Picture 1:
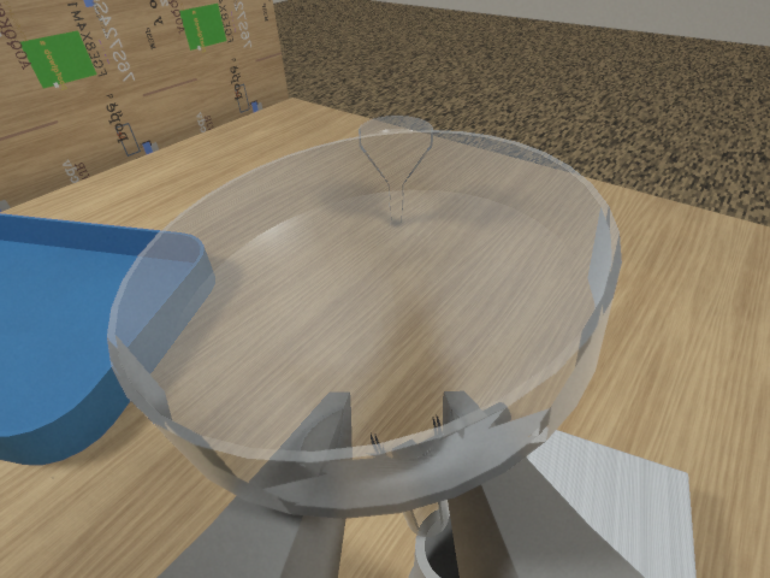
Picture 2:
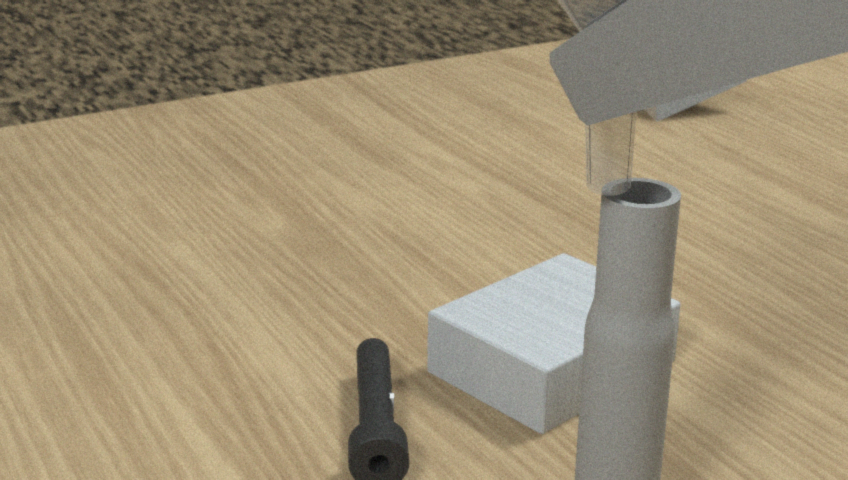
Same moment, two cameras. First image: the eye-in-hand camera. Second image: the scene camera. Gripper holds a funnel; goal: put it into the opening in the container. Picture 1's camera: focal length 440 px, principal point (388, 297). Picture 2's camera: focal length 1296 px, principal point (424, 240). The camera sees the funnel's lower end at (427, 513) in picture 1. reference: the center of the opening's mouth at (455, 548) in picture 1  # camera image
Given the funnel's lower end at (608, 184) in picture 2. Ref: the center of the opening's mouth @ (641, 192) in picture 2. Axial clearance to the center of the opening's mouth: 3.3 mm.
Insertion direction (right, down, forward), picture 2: [-0.01, 0.91, 0.42]
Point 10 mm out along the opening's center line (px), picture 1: (459, 531)
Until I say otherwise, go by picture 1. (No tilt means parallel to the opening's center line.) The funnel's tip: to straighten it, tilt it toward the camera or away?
Toward, by 2°.
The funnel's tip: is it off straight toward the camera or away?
Away, by 2°.
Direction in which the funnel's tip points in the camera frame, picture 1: [0.16, 0.73, 0.67]
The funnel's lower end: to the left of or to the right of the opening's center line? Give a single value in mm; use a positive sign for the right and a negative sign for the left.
-7.7
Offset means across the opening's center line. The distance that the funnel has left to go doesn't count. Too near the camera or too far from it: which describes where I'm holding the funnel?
Too far from it.
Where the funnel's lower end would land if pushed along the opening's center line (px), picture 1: (426, 519)
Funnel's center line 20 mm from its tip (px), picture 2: (610, 107)
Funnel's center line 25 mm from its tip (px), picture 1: (414, 463)
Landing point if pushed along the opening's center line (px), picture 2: (607, 197)
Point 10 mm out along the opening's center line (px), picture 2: (644, 153)
